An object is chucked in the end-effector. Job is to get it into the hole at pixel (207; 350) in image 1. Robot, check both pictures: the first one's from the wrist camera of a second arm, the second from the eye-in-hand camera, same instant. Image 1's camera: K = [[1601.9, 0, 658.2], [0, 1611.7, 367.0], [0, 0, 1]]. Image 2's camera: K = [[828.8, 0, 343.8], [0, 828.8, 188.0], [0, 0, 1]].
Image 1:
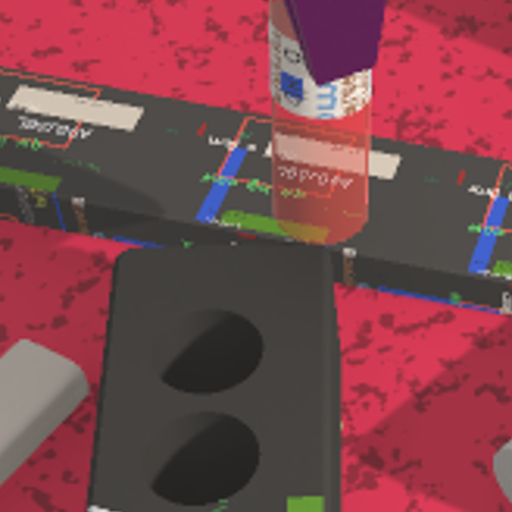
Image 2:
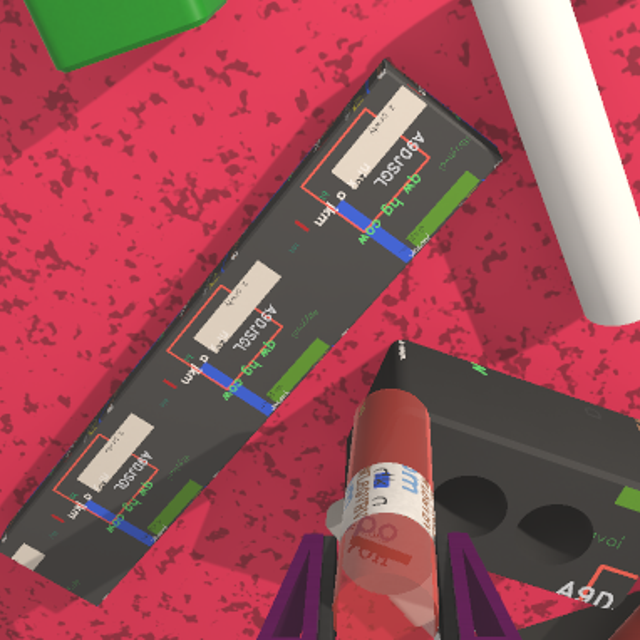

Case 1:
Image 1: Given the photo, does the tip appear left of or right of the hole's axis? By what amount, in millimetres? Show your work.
Tip at (320, 216), hole at (207, 350)
Gap along the axis ≈ 3.8 mm
Pushed straight in, it lands at (322, 232)
Its miss has a component of 131.5 px right
Scale that way ≈ 6.07 px/mm
Offset = 131.5 / 6.07 = 21.7 mm
=> right, 21.7 mm
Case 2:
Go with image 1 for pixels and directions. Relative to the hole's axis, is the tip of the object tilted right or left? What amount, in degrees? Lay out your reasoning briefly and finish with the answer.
Tip at (320, 216)
20 mm back along its center line: (321, 124)
If it were straight, that would be at (311, 130)
The difference has a component of 11.0 px right
At about 6.2 px/mm, that's 11.0 / 6.2 = 1.8 mm
Its rear end leans asin(1.8 / 20) = 5° that way, so its tip points left
=> left, 5°
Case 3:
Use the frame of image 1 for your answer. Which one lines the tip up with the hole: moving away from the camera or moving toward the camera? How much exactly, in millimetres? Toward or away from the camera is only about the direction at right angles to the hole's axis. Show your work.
Image 1: tip at (320, 216), hole at (207, 350)
Image 2: tip at (392, 420), hole at (467, 507)
Let g be the gap along the axis, d the offset away from image 1's camera, and s the offset to the right in image 1
s ≈ 21.7 mm
In image 1 it looks 19.0 mm out along the axis: 0.65 g + 0.76 d - 0.05 s = 19.0
In image 2 it looks -18.7 mm out along the axis: 0.68 g - 0.28 d - 0.68 s = -18.7
Solving: g = 3.8 mm, d = 23.2 mm
=> toward, 23.2 mm
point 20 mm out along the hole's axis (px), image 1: (190, 267)
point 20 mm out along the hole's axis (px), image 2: (478, 578)
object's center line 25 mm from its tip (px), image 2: (389, 493)
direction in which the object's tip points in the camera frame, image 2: [0.07, -0.27, 0.96]
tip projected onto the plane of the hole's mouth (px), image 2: (391, 409)
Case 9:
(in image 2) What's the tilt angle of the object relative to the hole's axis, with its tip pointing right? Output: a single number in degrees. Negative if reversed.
2
